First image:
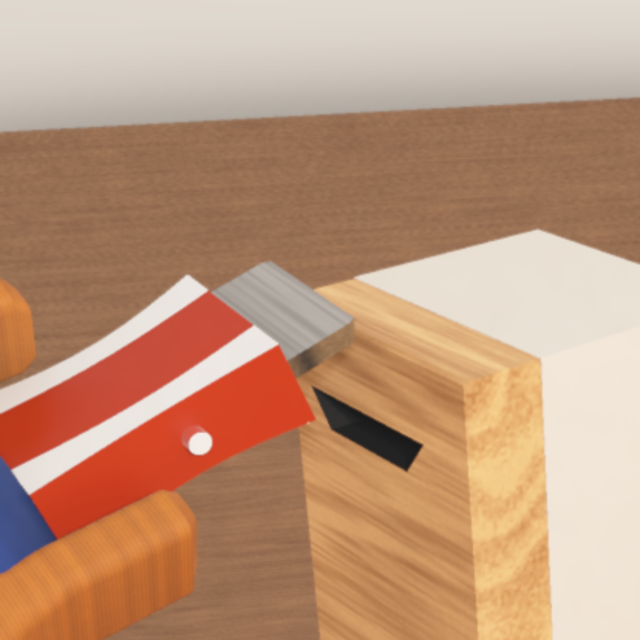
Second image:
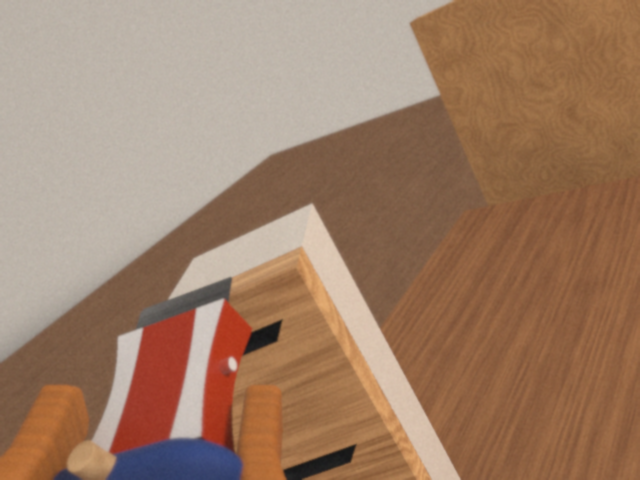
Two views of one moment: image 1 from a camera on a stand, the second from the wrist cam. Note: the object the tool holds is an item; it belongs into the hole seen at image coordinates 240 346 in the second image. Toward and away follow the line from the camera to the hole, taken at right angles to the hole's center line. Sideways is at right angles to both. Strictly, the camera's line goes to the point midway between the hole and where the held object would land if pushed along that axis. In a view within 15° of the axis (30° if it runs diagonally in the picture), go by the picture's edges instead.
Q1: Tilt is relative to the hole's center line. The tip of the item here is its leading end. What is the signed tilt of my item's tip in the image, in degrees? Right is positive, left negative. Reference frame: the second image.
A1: -11°

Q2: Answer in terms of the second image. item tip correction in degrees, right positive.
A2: 11

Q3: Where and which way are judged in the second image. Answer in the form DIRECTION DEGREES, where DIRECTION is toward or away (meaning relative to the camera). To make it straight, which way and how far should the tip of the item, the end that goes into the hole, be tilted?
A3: away 18

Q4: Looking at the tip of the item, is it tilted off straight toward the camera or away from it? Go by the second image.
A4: Toward

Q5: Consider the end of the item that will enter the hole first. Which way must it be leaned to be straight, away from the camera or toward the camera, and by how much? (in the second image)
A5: Away from the camera, 18°

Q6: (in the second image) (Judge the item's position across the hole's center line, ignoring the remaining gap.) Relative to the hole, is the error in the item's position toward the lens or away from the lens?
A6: Toward the lens

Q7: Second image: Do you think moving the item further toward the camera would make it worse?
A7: Yes

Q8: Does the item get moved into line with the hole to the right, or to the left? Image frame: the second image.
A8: right
